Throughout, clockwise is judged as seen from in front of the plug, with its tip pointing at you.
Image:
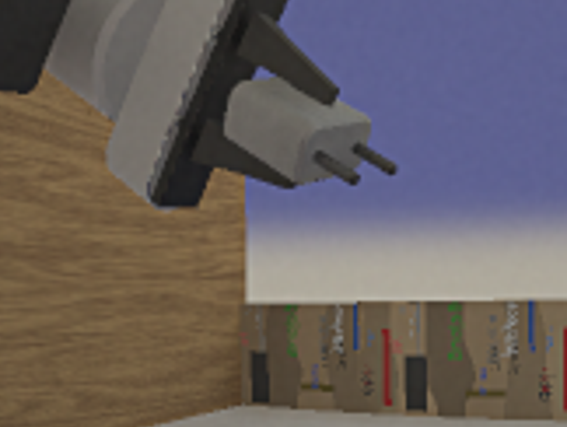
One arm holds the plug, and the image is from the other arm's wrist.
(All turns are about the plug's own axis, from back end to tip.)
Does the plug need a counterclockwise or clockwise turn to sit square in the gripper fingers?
Clockwise
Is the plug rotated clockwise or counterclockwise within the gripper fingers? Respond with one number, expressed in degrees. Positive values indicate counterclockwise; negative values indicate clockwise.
+16
